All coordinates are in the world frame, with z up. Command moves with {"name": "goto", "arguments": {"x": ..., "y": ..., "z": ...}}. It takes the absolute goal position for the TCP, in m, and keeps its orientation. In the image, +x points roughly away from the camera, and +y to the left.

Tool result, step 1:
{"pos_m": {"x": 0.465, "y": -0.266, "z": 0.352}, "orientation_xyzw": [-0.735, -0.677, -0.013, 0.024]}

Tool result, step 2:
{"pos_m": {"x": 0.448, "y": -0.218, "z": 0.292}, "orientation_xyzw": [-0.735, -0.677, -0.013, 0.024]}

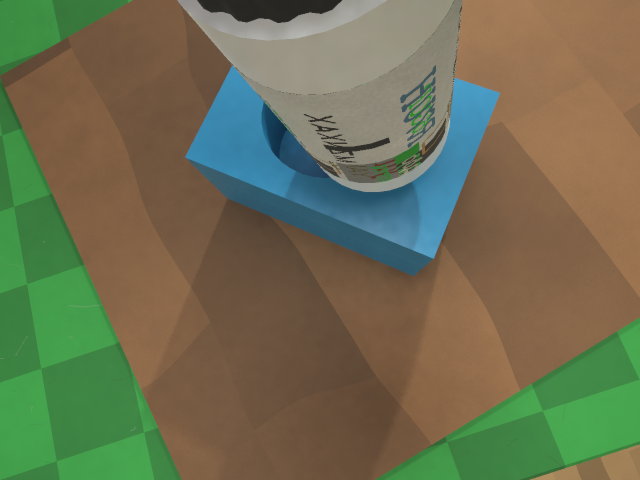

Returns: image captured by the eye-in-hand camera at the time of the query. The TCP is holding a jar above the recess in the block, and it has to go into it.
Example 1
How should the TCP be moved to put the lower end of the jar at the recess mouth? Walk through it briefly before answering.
Now at {"x": 0.448, "y": -0.218, "z": 0.292}
Move by {"x": 0.013, "y": 0.017, "z": -0.010}
x: 0.448 + 0.013 = 0.461
y: -0.218 + 0.017 = -0.201
z: 0.292 - 0.010 = 0.282
So: {"name": "goto", "arguments": {"x": 0.461, "y": -0.201, "z": 0.282}}

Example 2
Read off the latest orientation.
[-0.735, -0.677, -0.013, 0.024]
